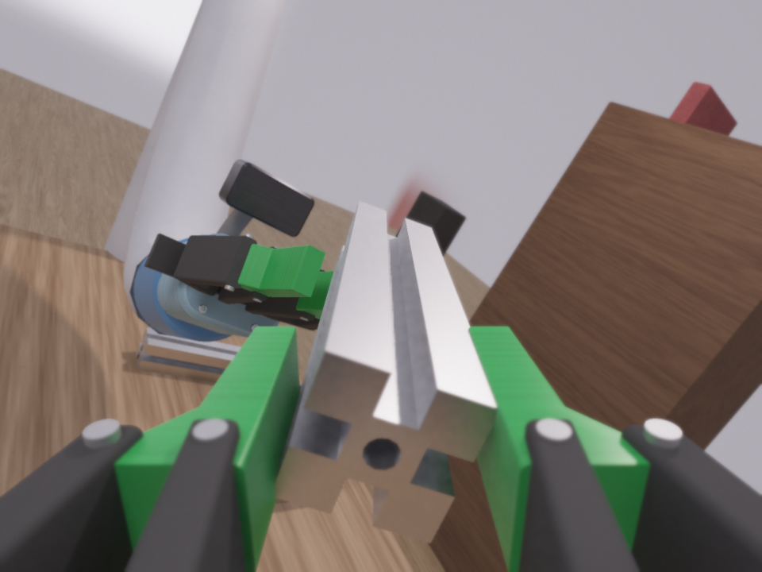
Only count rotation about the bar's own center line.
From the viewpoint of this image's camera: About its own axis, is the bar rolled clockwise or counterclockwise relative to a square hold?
Clockwise
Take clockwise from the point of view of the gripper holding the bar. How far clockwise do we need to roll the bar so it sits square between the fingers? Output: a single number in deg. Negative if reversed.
-21
